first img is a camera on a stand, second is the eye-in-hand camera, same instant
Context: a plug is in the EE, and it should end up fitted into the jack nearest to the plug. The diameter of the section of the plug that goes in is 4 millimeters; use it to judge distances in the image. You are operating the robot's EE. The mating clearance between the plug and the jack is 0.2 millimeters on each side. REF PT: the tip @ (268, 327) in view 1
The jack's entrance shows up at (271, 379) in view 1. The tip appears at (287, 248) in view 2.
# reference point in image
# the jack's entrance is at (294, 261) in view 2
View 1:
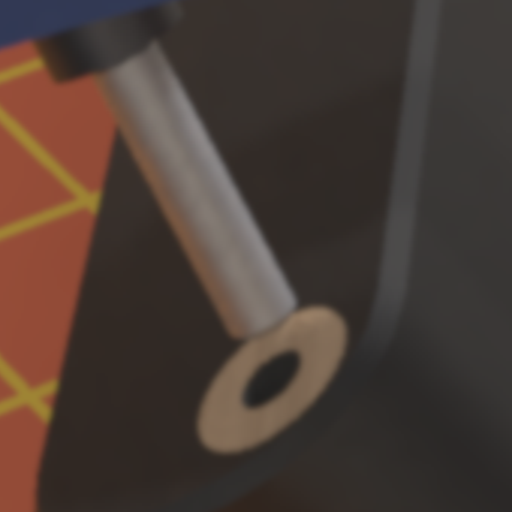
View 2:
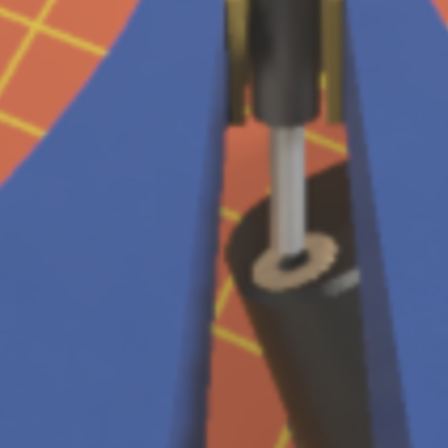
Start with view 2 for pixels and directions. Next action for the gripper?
Swing the plug's rear end 17° left and 7° farther from the camera, pivoting on its tip. Shift the plug 2.4 mm farther from the camera. Then push it straight in.
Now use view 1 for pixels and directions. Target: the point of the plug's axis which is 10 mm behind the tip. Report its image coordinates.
(184, 172)
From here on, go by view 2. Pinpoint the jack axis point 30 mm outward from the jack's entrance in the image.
(208, 38)
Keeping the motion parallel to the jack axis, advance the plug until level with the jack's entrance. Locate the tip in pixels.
(297, 271)
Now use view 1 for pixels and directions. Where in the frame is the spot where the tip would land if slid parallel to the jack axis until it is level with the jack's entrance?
(305, 365)
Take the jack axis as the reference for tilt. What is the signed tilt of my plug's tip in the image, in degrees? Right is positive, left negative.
-15°
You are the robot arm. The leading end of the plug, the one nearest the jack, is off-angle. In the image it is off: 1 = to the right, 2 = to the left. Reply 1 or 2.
2
